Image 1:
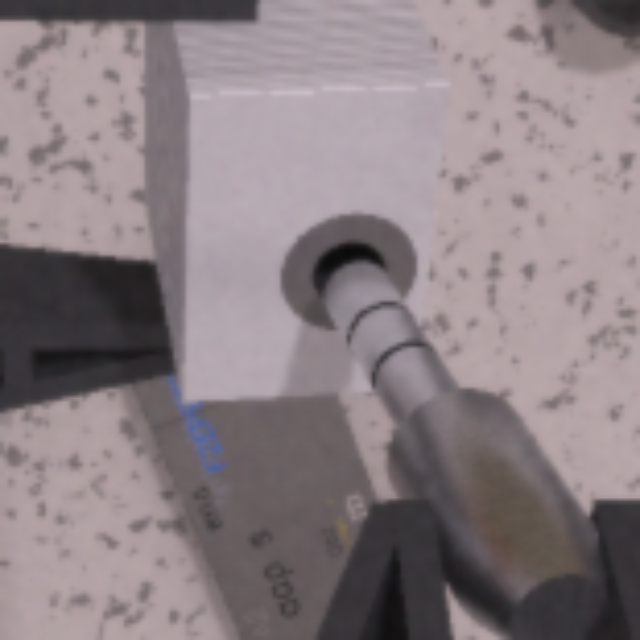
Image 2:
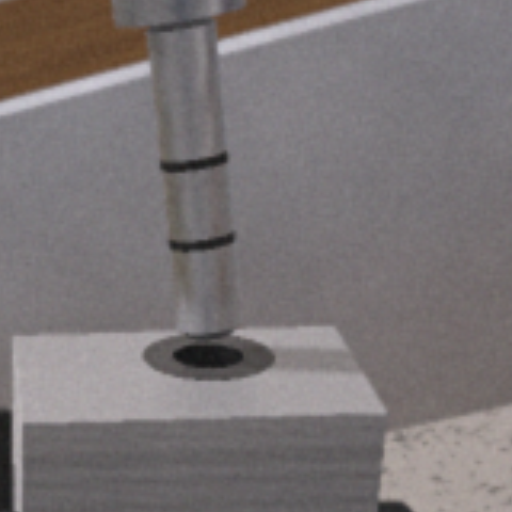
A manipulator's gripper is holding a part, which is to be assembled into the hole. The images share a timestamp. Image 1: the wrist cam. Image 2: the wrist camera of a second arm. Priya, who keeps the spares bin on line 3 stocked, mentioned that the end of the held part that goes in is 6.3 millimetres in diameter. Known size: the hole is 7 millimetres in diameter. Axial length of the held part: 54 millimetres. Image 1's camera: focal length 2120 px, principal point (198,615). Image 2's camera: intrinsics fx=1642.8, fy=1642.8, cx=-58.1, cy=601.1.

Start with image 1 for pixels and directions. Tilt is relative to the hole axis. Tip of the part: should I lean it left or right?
Right.
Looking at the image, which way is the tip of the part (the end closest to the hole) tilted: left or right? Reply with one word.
left
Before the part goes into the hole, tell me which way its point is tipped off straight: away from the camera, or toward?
Away
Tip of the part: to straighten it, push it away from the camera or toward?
Toward
